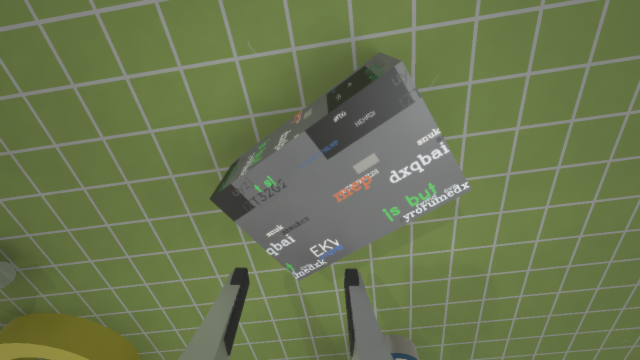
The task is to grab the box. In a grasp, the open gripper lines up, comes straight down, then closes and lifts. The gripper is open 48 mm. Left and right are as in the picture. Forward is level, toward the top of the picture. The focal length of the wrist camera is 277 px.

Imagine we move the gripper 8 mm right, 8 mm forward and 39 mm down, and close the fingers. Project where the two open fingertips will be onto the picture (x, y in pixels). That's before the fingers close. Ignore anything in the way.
(275, 216) and (353, 217)

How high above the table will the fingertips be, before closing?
3 mm

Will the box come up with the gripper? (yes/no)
no
